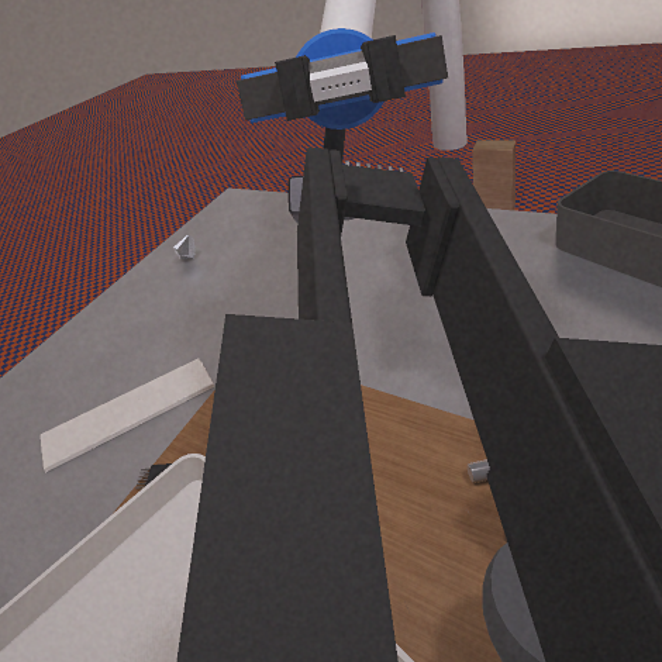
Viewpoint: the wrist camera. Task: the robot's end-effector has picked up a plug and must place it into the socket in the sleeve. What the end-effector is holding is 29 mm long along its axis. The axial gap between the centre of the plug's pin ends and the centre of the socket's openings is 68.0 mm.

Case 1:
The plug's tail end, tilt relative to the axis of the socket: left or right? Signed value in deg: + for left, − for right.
2
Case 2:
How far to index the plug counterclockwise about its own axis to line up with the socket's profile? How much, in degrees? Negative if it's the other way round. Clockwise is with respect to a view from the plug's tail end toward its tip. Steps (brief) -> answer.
Across its tip, its midline runs from x=345, y=162 to x=401, y=169
Matched to the socket, that would run from x=345, y=170 to x=401, y=161
So it's rolled about 18° clockwise
=> 18
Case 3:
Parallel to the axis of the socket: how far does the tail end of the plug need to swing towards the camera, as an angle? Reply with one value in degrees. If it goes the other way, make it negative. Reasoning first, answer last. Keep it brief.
If it were straight, the plug would be seen about 27° from end-on
It's seen about 18° from end-on
Its tail end leans 27 - 18 = 9° closer to the camera, so its tip points farther from the camera
=> -9
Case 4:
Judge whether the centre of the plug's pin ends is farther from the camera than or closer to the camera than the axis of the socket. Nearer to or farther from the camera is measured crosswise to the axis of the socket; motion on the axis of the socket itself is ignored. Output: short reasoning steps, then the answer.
Tip at x=373, y=165, socket at x=340, y=85
Gap along the axis ≈ 68.0 mm
Pushed straight in, it lands at x=351, y=79
Its miss has a component of 2.5 px closer to the camera
Scale that way ≈ 2.71 px/mm
Offset = 2.5 / 2.71 = 0.9 mm
=> closer
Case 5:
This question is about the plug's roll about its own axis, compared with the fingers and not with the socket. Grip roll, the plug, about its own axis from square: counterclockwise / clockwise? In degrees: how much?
clockwise, 1°
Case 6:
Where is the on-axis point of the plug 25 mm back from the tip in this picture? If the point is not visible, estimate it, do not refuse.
x=379, y=204
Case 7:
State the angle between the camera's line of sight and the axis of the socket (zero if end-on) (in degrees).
18°
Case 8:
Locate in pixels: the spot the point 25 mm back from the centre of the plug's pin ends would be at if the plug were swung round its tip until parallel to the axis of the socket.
x=387, y=221
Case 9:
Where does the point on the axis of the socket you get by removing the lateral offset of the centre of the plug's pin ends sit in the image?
x=356, y=172
